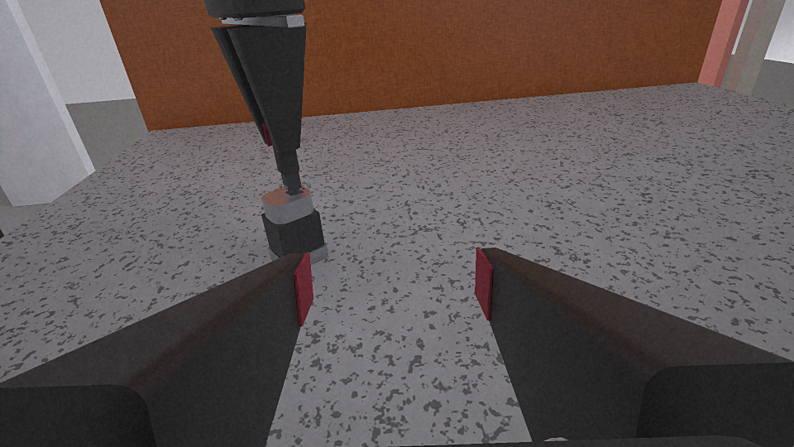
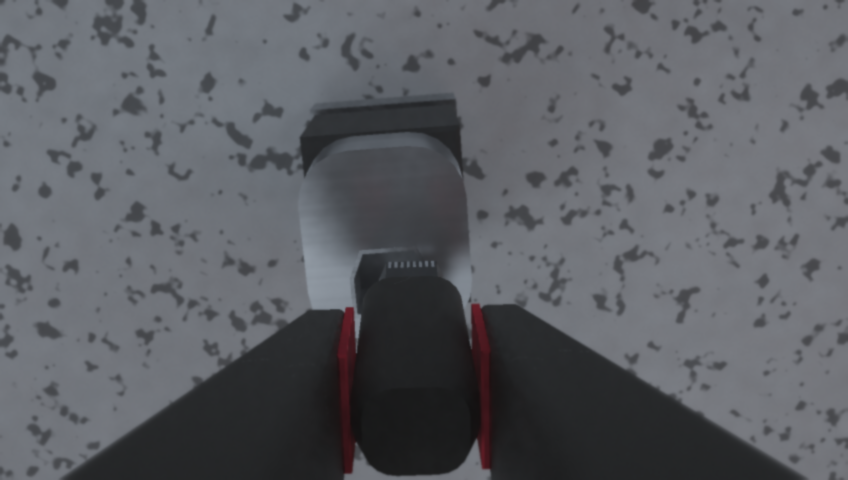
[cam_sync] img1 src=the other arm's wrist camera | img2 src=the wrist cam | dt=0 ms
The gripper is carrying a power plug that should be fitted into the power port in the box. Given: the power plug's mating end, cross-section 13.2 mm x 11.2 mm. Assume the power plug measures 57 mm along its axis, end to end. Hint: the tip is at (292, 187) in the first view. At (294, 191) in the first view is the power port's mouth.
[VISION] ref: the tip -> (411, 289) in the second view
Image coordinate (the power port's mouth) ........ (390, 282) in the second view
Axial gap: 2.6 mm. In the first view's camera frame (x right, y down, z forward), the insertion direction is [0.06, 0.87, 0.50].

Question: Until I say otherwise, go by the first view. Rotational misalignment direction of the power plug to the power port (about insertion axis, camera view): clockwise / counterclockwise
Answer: clockwise

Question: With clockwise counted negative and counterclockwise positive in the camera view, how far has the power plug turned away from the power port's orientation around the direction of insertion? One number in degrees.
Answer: -3°

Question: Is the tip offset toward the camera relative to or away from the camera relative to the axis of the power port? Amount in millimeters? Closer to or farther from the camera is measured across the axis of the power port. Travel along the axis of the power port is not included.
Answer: Away, 4.0 mm

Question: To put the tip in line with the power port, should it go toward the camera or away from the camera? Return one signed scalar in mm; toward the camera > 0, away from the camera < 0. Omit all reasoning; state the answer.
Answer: 4.0

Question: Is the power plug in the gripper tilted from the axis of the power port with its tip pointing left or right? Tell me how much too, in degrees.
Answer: 0°

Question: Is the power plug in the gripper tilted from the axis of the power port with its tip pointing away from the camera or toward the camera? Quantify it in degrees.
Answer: 0°
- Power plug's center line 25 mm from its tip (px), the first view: (286, 159)
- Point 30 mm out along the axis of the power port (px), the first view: (287, 157)
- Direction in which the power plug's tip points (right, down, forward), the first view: [0.06, 0.87, 0.50]
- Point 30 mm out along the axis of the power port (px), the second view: (388, 341)
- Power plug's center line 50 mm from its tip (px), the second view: (415, 407)
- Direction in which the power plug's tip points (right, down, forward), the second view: [-0.02, -0.27, 0.96]
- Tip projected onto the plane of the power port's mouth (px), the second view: (411, 285)
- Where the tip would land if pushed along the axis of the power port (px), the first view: (292, 190)

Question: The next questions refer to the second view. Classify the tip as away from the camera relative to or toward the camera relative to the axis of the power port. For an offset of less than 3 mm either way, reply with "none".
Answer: none

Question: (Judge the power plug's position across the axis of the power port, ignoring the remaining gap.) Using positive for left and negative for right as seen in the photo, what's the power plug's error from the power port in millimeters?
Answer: -4.0 mm

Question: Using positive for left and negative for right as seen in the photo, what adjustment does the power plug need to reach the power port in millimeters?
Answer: +4.0 mm
